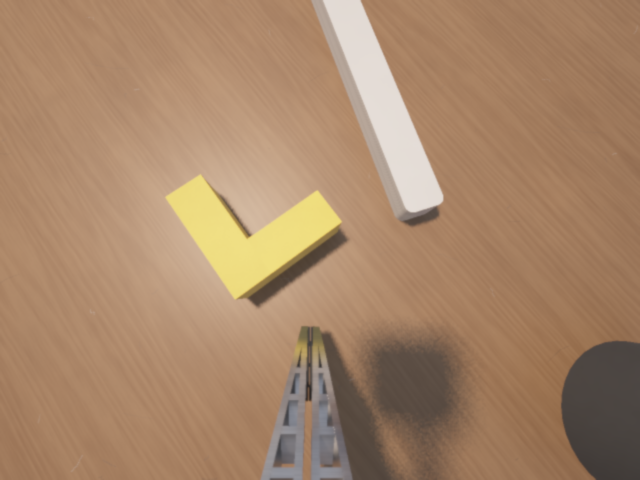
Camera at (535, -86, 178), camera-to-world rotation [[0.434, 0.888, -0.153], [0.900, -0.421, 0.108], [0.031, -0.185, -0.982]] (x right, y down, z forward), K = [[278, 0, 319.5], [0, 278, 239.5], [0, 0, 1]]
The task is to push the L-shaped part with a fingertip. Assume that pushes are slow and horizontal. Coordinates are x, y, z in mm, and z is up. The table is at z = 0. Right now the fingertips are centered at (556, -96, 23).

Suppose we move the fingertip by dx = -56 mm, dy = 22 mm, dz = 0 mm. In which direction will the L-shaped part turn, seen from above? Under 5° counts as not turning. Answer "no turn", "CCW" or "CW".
CCW
